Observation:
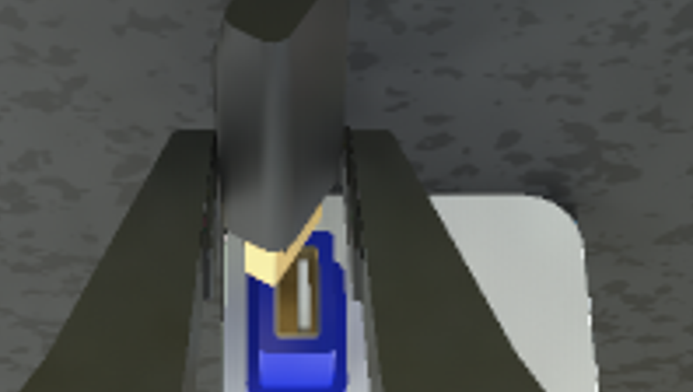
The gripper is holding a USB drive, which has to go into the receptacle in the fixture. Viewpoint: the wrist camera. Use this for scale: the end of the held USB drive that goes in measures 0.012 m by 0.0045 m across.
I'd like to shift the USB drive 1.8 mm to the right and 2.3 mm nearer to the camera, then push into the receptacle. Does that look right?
No. Tilt the USB drive's tail end 5° nearer to the camera, pivoting on its tip. Turn it 31° anticlockwise, as seen from its tail end. Then make that move, and slide it straight in.
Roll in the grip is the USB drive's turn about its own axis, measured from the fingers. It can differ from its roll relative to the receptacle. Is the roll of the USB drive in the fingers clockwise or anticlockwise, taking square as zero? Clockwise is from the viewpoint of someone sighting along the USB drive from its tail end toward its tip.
clockwise
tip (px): [283, 245]
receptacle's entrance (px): [297, 290]
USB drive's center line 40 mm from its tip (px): [281, 53]
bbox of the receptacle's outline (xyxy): [277, 247, 317, 335]
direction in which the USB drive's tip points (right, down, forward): [0.01, 0.55, 0.84]
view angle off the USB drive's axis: 31°
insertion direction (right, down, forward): [0.00, 0.47, 0.88]
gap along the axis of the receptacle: 9.3 mm
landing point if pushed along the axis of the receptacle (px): [283, 274]
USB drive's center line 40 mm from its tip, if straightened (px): [283, 81]
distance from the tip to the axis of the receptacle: 3.0 mm
